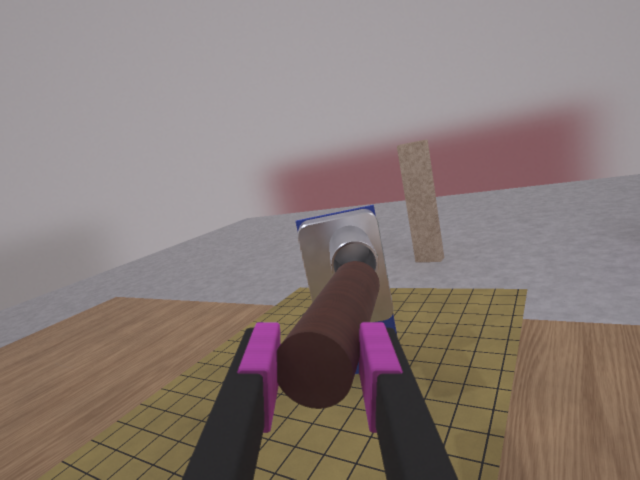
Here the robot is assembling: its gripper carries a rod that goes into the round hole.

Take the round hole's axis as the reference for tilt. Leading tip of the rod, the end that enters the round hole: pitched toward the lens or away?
Away
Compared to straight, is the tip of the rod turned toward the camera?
No
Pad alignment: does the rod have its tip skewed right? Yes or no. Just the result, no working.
Yes
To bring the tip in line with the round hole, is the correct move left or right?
Right
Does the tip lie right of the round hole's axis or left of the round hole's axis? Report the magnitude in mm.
Left, 2.5 mm
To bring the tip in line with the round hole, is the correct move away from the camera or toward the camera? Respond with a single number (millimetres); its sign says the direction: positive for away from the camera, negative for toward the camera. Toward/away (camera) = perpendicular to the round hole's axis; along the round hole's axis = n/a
+0.7
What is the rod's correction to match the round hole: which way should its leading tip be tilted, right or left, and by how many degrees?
Left, 12 degrees
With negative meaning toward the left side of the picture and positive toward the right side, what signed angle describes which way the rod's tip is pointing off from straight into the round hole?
+12°
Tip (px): [356, 284]
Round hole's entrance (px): [354, 264]
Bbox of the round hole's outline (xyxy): [333, 243, 376, 284]
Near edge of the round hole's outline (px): [349, 244]
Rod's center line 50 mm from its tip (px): [341, 312]
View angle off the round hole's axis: 17°
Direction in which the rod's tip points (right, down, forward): [0.23, -0.17, 0.96]
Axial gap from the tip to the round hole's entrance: 42.1 mm
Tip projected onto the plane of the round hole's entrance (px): [351, 264]
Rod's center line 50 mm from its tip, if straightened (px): [364, 318]
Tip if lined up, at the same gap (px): [360, 284]
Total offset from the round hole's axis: 2.6 mm
